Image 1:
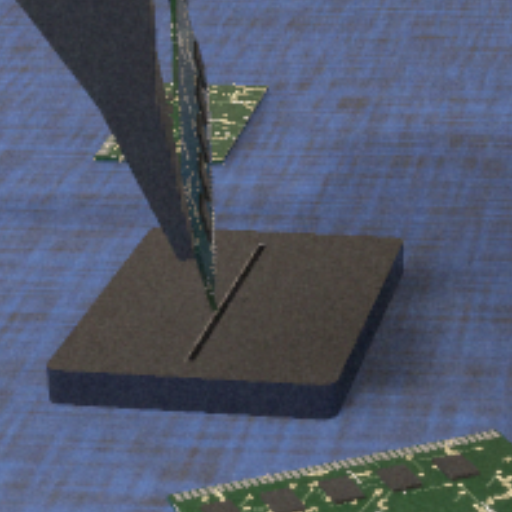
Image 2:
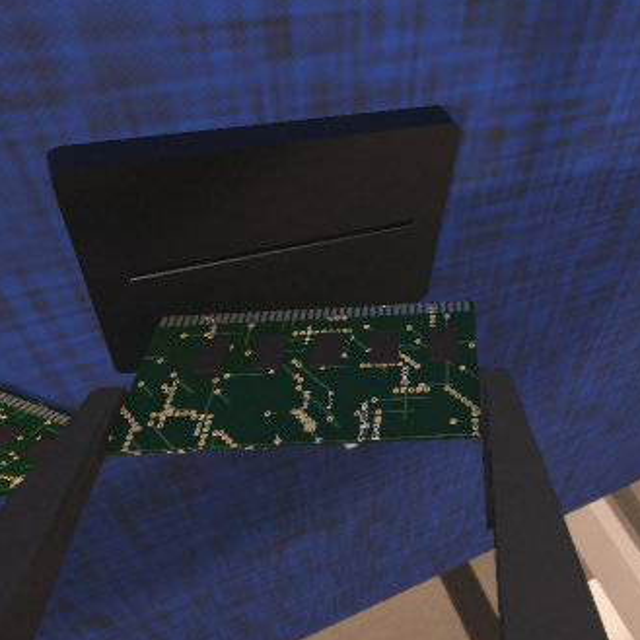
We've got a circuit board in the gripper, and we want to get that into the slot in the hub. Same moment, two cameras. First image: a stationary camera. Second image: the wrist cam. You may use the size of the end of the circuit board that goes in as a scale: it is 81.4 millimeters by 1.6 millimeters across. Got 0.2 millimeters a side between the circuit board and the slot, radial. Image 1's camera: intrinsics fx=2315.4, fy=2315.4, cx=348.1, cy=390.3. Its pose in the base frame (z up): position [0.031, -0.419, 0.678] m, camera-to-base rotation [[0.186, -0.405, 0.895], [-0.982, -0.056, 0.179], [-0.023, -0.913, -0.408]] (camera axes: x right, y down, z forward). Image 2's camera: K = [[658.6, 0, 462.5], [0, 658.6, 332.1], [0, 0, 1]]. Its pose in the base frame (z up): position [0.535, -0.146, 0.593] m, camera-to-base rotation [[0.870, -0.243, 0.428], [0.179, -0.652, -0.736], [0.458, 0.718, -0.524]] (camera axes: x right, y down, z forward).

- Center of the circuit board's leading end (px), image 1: (210,194)
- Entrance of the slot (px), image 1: (228,298)
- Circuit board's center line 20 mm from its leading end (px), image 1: (194,139)
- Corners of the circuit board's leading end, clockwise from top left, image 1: (203,93), (209,92), (217,305), (211,306)
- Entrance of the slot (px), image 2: (285,247)
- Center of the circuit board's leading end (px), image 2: (317,310)
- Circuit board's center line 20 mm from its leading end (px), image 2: (306,368)
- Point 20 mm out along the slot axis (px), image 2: (308,295)
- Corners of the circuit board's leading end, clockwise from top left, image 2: (168,315), (466,300), (467,304), (170,320)
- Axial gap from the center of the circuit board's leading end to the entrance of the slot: 29 mm
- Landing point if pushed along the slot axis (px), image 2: (282,239)
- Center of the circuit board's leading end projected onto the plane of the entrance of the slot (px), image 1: (215,298)
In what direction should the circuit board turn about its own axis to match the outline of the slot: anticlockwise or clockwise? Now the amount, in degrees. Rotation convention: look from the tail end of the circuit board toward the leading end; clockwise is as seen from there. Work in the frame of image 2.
12.1 degrees clockwise
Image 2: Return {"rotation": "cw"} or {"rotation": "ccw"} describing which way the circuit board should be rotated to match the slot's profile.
{"rotation": "cw"}
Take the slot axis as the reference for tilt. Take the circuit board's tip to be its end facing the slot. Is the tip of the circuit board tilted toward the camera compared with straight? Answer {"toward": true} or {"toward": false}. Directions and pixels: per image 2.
{"toward": false}
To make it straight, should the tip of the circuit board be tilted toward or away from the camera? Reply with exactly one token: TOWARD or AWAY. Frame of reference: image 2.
TOWARD
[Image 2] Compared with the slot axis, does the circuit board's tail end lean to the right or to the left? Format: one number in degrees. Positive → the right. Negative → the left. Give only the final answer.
-24.3
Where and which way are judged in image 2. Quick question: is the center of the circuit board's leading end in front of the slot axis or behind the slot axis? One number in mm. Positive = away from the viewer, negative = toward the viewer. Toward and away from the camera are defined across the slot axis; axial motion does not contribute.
-3
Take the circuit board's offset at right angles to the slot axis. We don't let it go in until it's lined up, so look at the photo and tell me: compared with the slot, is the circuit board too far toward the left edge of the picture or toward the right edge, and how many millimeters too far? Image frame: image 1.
Toward the left edge, 3 mm
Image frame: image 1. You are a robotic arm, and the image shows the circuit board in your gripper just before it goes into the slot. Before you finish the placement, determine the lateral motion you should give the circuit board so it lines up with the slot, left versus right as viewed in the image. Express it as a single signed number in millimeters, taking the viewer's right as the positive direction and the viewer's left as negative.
+3 mm
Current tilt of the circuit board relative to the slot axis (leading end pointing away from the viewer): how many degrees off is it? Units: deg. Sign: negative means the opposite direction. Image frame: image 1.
25.4
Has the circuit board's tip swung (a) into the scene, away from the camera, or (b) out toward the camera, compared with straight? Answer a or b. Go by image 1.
a
